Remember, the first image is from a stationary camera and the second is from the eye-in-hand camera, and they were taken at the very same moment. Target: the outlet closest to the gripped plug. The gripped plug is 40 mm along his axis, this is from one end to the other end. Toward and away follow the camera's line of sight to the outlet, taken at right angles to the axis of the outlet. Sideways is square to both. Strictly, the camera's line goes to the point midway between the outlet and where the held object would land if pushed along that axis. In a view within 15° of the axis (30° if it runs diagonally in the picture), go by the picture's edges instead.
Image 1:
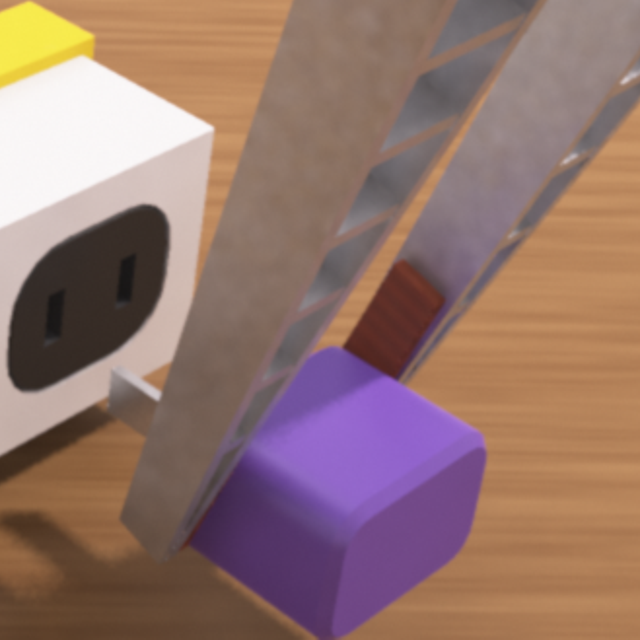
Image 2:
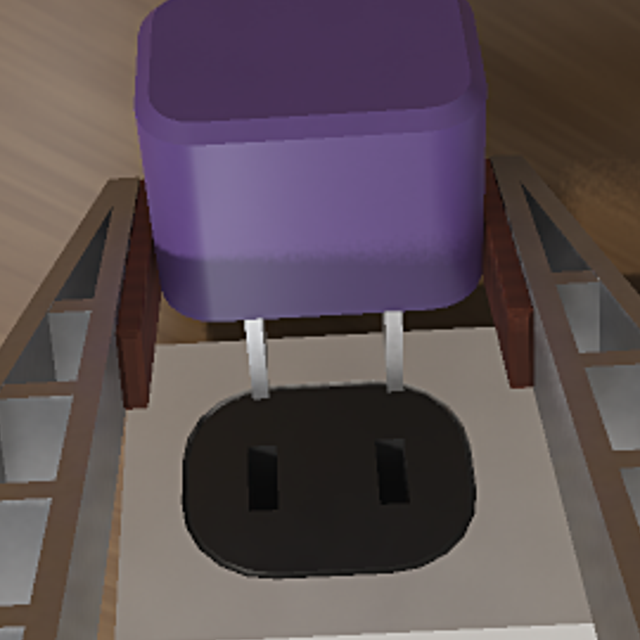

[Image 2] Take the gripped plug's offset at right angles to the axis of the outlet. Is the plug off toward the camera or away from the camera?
away from the camera
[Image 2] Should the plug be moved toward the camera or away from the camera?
toward the camera
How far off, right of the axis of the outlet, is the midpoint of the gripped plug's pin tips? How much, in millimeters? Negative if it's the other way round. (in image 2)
+0.6
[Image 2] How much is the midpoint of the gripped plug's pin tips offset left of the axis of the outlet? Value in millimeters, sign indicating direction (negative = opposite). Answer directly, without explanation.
-0.6
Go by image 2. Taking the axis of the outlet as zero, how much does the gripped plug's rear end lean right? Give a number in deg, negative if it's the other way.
0
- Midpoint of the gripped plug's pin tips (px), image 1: (147, 366)
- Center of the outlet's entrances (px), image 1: (90, 299)
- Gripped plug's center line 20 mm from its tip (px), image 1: (271, 448)
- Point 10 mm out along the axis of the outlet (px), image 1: (148, 336)
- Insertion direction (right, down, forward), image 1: [-0.67, -0.40, 0.63]
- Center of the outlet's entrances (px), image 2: (327, 474)
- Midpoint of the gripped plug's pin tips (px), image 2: (326, 371)
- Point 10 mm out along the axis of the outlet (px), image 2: (323, 409)
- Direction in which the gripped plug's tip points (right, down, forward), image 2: [0.07, 0.77, 0.64]
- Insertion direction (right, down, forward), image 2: [0.07, 0.77, 0.64]
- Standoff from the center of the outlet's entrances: 10.8 mm
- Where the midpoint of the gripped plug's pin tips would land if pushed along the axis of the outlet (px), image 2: (331, 442)
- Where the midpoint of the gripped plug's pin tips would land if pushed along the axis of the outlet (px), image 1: (85, 325)
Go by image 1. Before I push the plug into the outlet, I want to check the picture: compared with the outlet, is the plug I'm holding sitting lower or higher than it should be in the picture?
lower
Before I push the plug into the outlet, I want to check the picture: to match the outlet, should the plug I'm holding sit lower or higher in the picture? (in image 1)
higher
